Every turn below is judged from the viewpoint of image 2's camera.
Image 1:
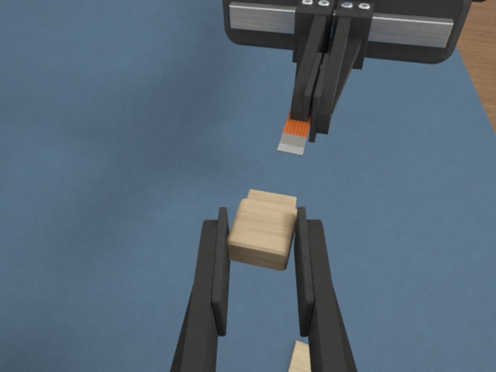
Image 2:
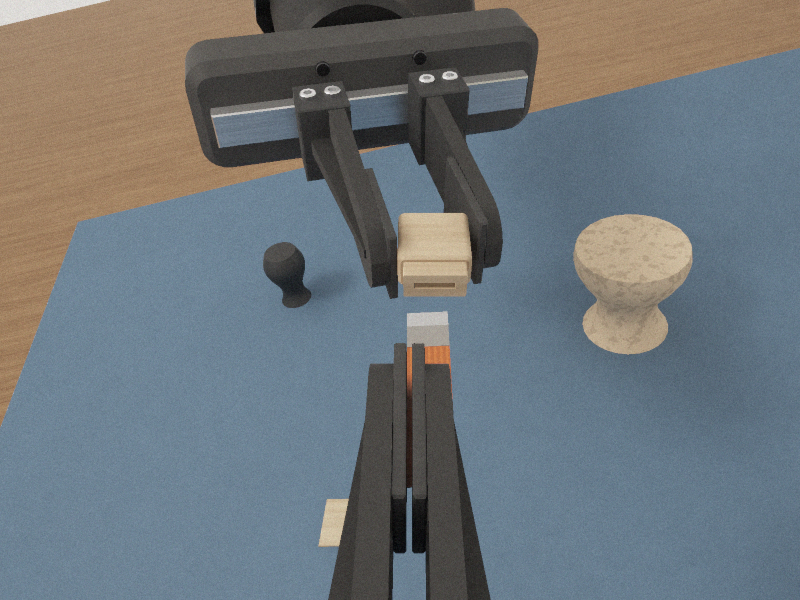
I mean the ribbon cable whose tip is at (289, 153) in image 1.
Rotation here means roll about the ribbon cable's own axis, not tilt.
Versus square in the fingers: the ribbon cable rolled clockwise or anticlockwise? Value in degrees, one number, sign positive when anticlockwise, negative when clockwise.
4
